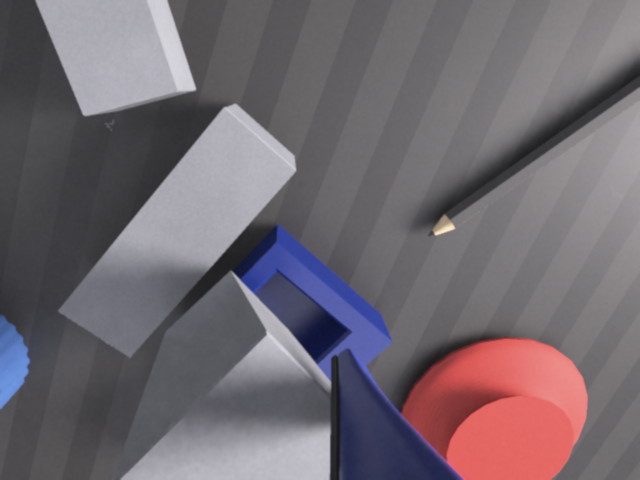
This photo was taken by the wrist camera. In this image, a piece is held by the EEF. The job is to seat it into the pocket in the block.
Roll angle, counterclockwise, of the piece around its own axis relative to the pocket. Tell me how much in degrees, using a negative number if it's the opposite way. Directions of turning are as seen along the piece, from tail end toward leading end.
-6
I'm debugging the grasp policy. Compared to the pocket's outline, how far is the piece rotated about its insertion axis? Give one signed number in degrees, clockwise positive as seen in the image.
6°
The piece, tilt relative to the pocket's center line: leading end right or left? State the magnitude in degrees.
8 degrees left
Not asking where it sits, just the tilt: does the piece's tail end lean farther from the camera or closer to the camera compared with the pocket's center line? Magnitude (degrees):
18 degrees closer
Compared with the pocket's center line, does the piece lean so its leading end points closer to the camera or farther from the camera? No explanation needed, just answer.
Farther
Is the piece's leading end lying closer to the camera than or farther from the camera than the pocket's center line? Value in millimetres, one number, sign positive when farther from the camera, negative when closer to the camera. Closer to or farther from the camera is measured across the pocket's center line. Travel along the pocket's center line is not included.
-7
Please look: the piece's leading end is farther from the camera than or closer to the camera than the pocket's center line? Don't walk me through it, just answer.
Closer
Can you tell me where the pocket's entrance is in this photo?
(279, 335)
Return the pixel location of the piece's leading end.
(228, 329)
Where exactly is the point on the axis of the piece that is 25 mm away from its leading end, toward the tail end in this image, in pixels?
(234, 352)
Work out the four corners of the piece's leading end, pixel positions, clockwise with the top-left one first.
(165, 331), (230, 270), (287, 328), (226, 389)
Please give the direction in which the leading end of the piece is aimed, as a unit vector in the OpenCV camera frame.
[-0.25, -0.03, 0.97]
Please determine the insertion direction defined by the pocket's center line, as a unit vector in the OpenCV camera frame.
[-0.07, -0.33, 0.94]
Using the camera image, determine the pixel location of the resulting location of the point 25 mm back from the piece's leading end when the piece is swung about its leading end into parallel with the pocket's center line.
(216, 380)
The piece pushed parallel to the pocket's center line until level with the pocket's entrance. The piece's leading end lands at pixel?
(232, 312)
